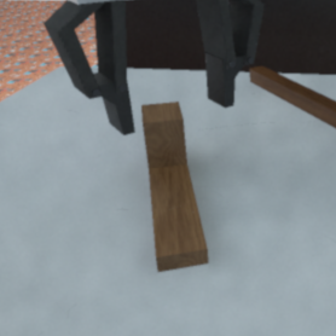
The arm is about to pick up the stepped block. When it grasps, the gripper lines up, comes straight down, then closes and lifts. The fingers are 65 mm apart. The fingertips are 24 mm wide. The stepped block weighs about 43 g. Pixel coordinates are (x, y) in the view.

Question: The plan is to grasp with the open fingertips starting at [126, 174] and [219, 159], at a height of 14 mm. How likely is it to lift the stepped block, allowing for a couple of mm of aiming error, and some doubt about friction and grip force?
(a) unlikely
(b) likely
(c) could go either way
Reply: c
